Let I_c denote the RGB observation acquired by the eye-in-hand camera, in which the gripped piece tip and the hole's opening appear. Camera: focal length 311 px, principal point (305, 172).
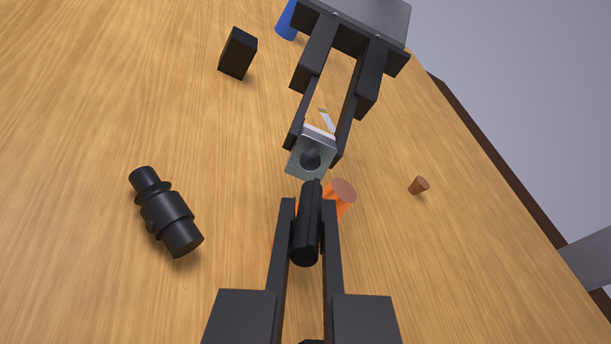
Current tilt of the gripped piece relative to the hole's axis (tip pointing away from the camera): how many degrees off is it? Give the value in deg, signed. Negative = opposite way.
-7
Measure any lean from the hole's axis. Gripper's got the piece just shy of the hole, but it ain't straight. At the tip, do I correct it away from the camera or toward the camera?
Away
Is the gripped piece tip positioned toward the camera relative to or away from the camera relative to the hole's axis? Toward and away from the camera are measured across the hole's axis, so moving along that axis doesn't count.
away
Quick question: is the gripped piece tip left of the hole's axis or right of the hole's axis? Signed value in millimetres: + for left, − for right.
-1.8
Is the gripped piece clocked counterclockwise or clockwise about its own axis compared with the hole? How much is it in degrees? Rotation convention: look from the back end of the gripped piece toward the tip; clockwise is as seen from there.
counterclockwise, 1°
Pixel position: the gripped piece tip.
(312, 189)
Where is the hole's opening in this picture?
(310, 161)
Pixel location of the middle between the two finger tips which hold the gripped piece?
(307, 213)
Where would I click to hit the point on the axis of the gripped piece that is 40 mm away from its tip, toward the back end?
(304, 251)
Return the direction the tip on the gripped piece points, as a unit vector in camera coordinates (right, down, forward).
[0.08, -0.51, 0.86]
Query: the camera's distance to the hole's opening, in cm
16.4 cm
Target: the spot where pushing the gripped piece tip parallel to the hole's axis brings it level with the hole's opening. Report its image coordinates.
(313, 169)
